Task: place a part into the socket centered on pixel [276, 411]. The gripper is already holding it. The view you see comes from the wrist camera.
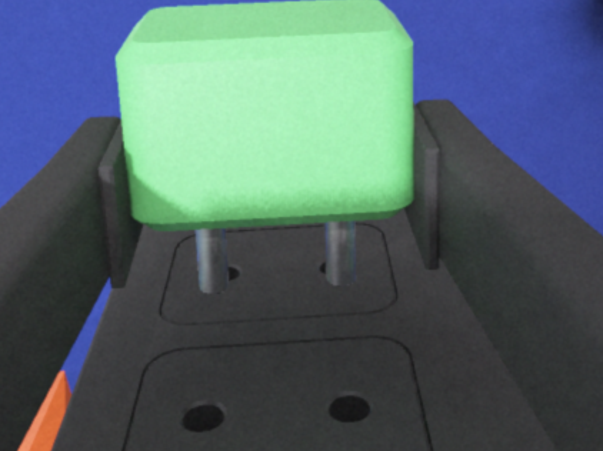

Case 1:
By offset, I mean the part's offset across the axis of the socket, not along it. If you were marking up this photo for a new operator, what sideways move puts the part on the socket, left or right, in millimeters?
Left, 1.6 mm

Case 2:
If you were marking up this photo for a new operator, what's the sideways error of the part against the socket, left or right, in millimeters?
Right, 1.6 mm

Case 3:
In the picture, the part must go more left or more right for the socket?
More left

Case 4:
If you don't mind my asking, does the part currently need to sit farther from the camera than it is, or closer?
closer

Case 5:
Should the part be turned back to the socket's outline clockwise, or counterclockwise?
clockwise

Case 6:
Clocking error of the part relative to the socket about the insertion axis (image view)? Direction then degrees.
CCW 2 deg
